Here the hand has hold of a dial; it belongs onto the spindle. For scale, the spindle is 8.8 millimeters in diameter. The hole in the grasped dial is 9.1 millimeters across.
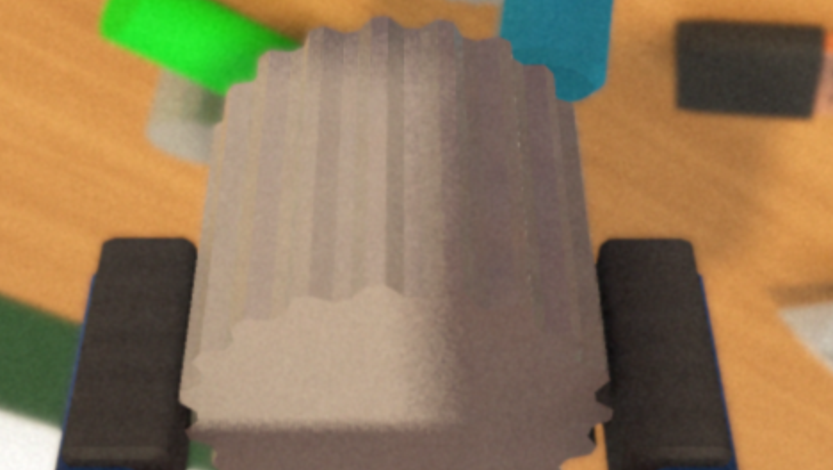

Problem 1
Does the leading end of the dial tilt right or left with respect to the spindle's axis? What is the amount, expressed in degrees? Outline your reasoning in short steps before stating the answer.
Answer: Leading end at (397, 149)
20 mm back along its center line: (396, 376)
If it were straight, that would be at (353, 411)
The difference has a component of 41.3 px right
At about 14.7 px/mm, that's 41.3 / 14.7 = 2.8 mm
Its rear end leans asin(2.8 / 20) = 8° that way, so its leading end points left
Answer: left, 8 degrees
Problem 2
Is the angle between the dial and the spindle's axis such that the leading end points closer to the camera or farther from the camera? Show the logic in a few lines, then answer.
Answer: If it were straight, the dial would be seen about 68° from end-on
It's seen about 48° from end-on
Its rear end leans 68 - 48 = 20° closer to the camera, so its leading end points farther from the camera
Answer: farther
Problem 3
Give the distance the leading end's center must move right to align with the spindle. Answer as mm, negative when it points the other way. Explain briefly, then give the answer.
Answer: Leading end at (397, 149), spindle at (549, 84)
Gap along the axis ≈ 7.1 mm
Pushed straight on, it lands at (411, 66)
Its miss has a component of 138.9 px left
Scale that way ≈ 12.77 px/mm
Offset = 138.9 / 12.77 = 10.9 mm
Answer: 10.9
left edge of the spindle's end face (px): (505, 78)
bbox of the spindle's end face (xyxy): [505, 64, 593, 103]
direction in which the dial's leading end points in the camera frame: [-0.01, -0.68, 0.73]
